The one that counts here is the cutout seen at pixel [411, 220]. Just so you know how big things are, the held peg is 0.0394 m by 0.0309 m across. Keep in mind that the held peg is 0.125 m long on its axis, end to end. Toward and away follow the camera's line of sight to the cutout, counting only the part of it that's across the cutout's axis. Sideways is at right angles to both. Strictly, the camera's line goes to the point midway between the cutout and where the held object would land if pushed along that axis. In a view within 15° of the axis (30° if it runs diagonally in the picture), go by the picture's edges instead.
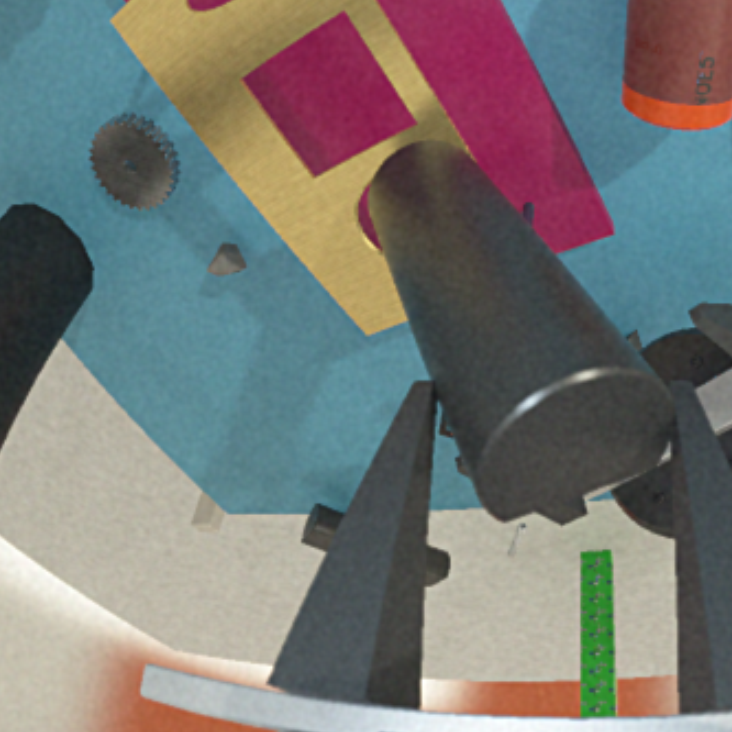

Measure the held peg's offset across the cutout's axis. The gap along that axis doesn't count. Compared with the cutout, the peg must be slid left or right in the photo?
Left

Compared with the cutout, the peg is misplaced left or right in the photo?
Right

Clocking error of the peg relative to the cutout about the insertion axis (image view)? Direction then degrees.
CW 23 deg

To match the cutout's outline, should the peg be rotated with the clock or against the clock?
against

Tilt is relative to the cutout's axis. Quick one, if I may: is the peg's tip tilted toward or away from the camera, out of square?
Away

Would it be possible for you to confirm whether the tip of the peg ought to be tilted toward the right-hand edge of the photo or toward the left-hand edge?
It ought to be tilted toward the right-hand edge.

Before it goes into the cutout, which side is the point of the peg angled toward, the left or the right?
It's angled toward the left.

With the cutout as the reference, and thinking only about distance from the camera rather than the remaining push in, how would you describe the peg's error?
Closer to the camera than the target

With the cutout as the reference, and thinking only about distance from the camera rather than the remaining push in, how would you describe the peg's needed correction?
Further from the camera
